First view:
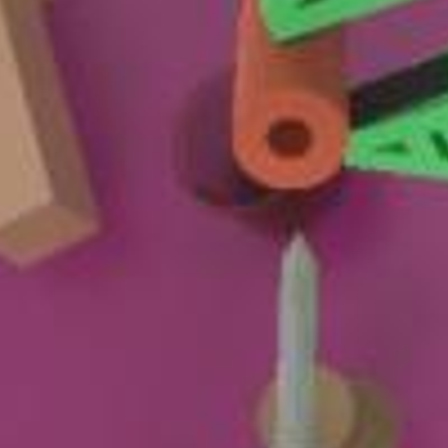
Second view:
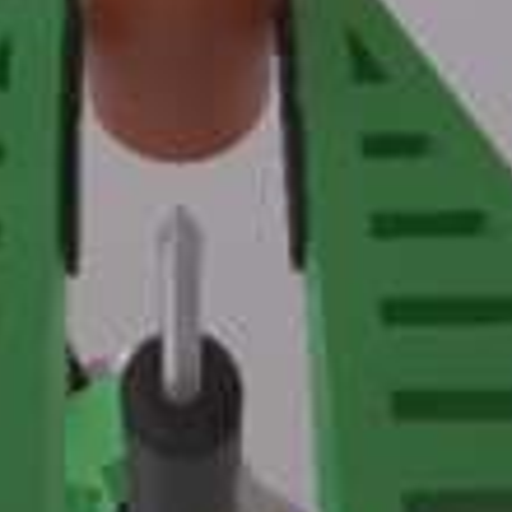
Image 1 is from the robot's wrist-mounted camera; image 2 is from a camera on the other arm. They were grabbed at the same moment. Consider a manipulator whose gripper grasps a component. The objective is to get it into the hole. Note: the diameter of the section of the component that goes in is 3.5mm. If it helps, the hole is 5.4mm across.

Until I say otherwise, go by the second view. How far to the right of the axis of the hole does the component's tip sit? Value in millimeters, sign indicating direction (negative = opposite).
0

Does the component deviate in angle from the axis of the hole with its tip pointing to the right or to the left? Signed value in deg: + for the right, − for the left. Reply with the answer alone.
0

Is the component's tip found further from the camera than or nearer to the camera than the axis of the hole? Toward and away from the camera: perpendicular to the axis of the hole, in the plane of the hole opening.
Nearer

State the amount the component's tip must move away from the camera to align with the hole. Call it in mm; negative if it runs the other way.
1

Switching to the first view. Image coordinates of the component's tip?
(299, 233)

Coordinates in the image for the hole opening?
(290, 140)

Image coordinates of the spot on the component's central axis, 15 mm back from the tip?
(297, 324)

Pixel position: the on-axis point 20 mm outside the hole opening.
(287, 246)

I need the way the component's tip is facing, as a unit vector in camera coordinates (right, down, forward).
[0.02, -0.71, 0.70]

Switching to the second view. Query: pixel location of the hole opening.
(178, 74)

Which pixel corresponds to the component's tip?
(180, 207)

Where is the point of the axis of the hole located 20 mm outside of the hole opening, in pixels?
(179, 200)

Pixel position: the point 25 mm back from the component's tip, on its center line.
(180, 333)

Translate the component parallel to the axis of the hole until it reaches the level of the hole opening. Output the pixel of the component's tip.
(179, 91)

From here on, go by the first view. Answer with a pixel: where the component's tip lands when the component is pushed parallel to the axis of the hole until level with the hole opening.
(300, 136)

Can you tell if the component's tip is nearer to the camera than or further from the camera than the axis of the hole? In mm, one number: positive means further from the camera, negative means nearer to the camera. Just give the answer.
-1
